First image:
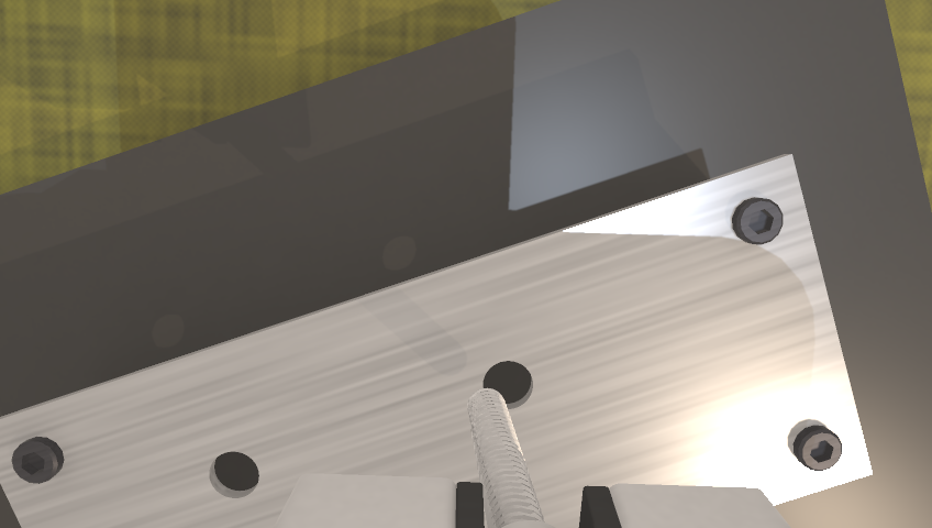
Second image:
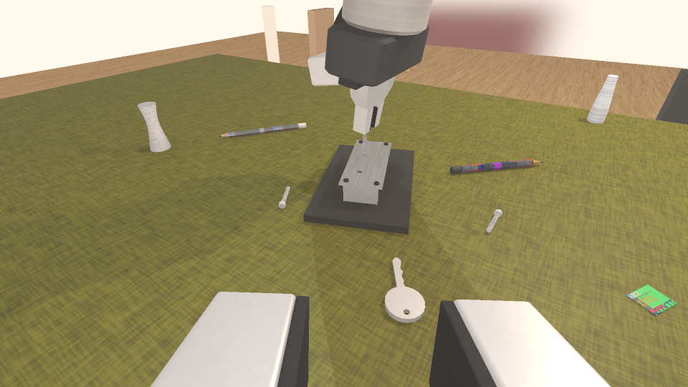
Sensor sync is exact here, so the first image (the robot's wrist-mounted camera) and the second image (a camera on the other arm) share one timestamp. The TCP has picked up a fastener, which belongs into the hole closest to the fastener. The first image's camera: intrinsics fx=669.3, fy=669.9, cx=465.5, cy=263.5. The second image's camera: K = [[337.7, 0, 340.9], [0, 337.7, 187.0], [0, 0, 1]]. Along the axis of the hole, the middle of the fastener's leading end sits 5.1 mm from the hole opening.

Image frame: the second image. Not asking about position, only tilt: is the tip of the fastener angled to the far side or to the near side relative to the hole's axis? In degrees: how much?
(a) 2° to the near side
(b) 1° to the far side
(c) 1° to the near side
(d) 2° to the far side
a

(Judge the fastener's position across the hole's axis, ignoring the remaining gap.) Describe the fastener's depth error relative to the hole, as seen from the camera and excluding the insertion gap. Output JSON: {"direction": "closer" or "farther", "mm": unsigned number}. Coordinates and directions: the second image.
{"direction": "closer", "mm": 3}

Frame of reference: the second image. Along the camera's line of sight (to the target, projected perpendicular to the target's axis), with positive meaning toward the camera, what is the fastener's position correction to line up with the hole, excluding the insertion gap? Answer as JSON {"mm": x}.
{"mm": -3}

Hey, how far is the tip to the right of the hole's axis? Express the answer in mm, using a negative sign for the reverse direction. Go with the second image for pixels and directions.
-1

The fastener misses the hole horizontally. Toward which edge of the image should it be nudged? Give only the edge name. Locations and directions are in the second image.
right

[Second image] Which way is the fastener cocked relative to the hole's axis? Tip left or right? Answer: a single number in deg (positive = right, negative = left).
-1

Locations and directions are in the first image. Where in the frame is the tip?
(486, 405)

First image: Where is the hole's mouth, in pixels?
(507, 385)

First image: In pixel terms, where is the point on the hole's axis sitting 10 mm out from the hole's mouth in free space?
(516, 420)

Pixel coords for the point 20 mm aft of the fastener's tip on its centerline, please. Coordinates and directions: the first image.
(511, 506)

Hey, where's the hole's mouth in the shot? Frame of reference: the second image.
(364, 155)

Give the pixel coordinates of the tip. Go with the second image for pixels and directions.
(364, 152)

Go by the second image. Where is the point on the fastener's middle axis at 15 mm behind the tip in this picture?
(364, 138)

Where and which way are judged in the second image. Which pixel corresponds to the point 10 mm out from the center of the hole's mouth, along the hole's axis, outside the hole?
(365, 146)

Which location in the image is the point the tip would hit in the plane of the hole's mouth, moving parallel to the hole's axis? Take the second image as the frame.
(364, 156)

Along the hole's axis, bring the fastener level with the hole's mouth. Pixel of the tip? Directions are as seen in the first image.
(484, 388)

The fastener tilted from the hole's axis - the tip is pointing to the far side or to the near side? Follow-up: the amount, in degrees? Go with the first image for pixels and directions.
near side, 1°

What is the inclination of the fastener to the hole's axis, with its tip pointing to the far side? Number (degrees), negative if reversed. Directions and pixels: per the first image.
-1
